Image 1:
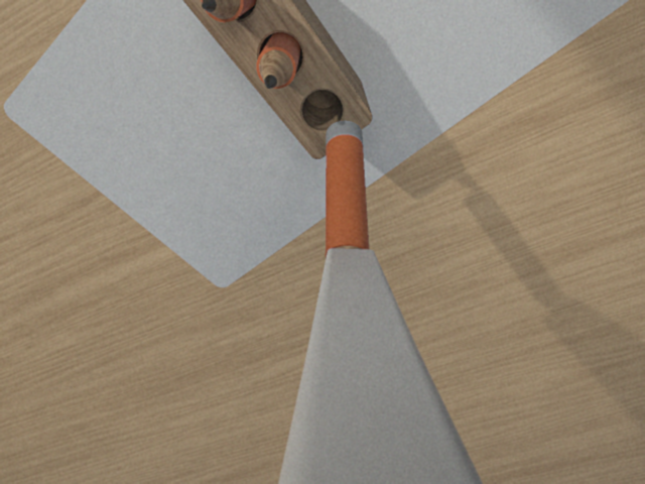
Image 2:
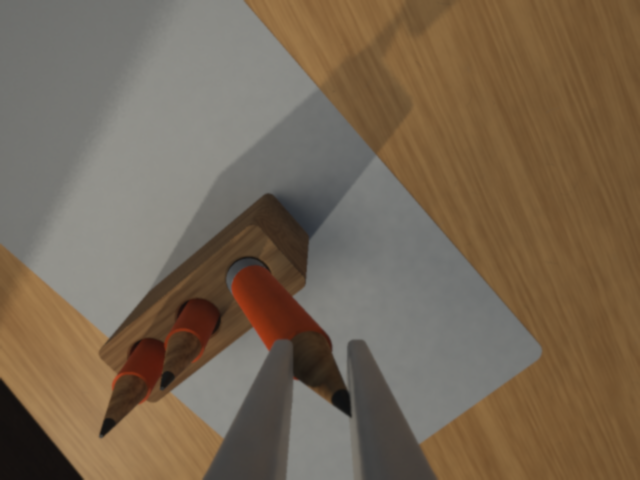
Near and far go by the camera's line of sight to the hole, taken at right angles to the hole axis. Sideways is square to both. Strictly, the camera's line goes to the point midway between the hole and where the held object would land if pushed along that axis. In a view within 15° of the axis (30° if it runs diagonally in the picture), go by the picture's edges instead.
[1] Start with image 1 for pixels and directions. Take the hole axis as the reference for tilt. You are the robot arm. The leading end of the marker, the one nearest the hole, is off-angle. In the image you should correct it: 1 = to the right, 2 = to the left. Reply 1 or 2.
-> 2
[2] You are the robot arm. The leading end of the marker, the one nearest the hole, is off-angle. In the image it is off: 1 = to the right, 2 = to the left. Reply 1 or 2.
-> 1
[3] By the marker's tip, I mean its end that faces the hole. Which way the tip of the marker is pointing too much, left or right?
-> It points too much to the right.
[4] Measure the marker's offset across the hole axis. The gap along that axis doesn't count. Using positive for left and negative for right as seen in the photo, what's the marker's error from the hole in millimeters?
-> -10.0 mm
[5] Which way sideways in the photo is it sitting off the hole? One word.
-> right
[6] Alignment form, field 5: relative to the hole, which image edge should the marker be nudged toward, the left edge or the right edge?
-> Left edge
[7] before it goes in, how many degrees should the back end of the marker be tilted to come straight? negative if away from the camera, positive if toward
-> +23°
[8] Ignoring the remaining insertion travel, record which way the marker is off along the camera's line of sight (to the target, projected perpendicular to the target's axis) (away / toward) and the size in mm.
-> Away, 3.9 mm
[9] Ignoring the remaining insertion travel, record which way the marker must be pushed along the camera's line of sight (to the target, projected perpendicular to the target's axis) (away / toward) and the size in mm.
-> Toward, 3.9 mm
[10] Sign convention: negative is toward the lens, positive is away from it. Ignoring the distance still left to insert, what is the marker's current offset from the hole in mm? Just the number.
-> 3.9
